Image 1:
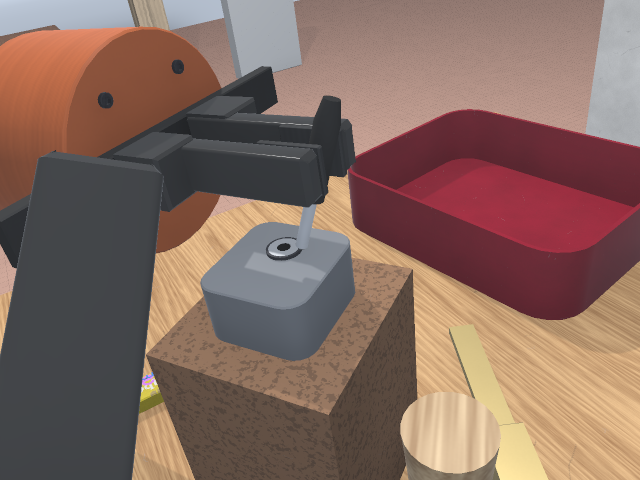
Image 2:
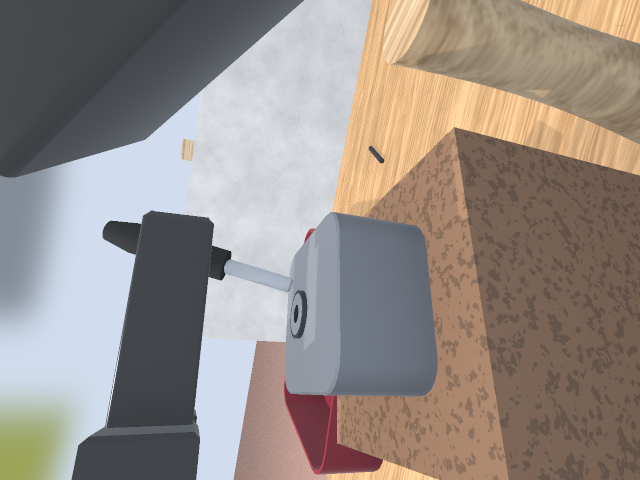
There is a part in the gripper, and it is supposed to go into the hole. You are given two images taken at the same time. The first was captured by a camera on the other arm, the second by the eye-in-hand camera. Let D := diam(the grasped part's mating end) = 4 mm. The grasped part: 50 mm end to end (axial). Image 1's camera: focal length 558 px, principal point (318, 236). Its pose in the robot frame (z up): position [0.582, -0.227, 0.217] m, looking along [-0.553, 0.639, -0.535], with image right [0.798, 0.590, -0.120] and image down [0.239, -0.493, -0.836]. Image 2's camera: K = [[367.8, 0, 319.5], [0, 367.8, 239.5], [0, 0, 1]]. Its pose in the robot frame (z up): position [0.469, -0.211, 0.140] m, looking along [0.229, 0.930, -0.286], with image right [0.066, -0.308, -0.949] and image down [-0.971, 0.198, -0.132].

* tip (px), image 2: (291, 285)
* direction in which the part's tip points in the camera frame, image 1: [-0.19, 0.85, 0.49]
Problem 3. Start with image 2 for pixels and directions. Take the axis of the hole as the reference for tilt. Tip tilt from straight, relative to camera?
13.8° toward the camera.
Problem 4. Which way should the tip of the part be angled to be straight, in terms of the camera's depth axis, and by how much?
Away from the camera, 13.8°
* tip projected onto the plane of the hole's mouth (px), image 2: (297, 286)
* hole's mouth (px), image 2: (296, 313)
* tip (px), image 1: (301, 247)
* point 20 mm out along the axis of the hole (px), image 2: (216, 307)
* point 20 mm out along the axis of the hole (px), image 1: (274, 194)
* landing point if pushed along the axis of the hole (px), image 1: (301, 251)
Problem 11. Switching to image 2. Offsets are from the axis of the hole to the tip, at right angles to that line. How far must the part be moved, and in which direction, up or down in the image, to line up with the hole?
7.0 mm down
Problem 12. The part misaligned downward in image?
No
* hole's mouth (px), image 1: (283, 247)
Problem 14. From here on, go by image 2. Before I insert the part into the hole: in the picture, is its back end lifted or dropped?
Lifted
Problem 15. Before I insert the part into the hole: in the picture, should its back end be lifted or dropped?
Dropped
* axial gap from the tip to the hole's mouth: 1.6 mm
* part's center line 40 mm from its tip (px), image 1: (325, 131)
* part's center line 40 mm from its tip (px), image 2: (144, 241)
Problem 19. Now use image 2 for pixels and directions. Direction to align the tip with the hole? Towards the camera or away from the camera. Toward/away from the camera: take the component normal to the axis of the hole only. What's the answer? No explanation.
towards
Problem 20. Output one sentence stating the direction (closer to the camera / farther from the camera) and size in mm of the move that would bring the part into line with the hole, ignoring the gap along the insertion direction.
Move it 1.2 mm closer to the camera.
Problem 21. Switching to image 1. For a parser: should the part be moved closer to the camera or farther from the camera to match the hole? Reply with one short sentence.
It should be moved farther from the camera.
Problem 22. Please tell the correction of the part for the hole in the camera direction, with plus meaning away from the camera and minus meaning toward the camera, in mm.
+4.4 mm
